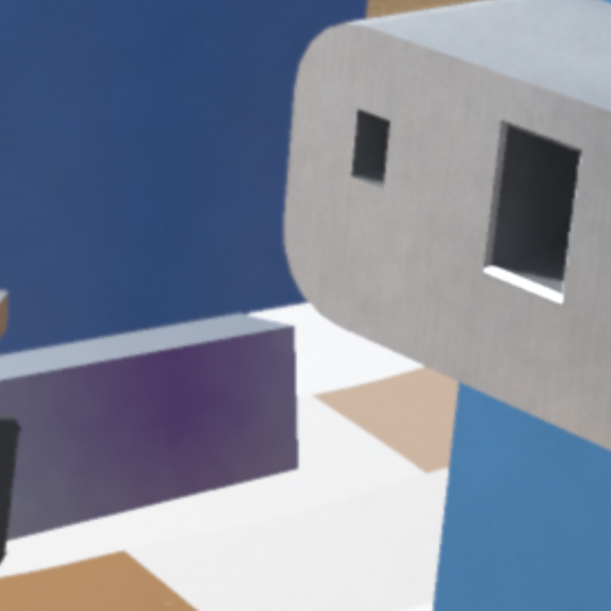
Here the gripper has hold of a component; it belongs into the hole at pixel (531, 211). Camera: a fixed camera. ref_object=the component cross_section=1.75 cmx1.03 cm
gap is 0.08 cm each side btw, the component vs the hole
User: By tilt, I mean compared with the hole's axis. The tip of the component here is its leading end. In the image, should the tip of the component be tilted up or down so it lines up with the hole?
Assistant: up
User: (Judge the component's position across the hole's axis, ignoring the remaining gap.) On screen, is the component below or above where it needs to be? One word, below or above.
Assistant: below
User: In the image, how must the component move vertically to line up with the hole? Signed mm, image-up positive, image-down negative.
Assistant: +11.6 mm
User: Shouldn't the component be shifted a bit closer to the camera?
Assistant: Yes
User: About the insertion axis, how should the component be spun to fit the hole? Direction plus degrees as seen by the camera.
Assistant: CW 12°
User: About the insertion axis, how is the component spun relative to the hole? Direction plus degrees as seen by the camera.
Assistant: CCW 12°
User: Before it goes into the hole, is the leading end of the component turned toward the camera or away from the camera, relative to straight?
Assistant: toward
